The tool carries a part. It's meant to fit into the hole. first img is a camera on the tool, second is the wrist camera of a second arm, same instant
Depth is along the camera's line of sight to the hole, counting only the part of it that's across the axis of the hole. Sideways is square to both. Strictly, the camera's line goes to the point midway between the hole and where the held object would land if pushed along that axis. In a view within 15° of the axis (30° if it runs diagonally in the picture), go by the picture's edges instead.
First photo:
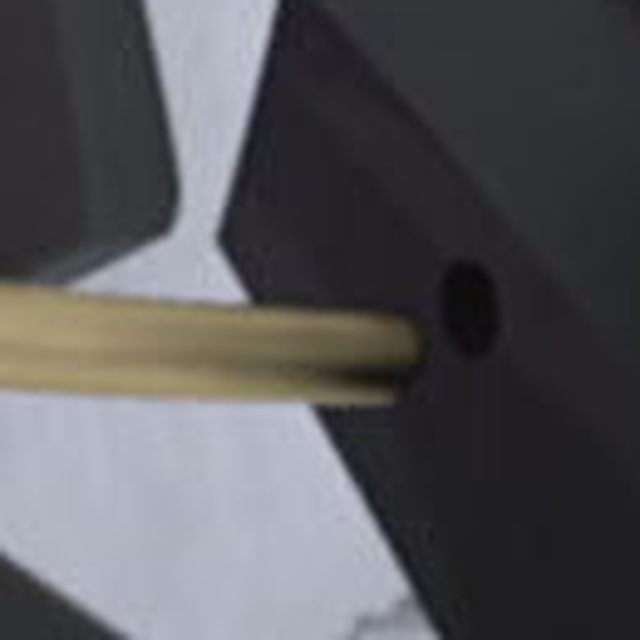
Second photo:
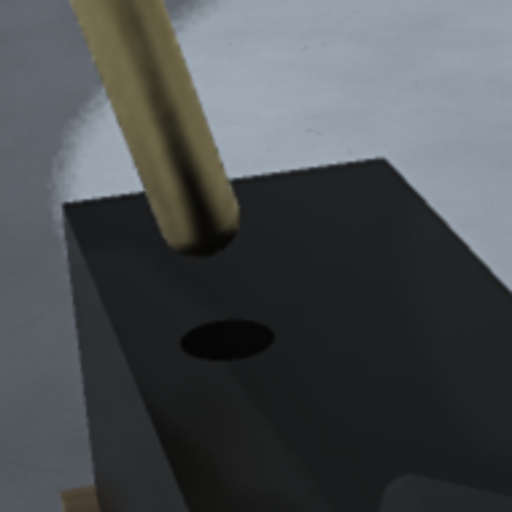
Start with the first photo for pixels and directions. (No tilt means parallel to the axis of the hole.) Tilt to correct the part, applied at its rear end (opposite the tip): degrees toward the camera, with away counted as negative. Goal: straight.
-10°

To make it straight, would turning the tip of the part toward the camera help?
Yes

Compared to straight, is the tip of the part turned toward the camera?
No

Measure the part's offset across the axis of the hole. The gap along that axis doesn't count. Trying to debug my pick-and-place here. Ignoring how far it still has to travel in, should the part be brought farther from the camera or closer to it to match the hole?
Farther

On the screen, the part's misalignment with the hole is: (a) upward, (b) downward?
(b) downward

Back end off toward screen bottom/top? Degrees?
Toward screen top, 12°
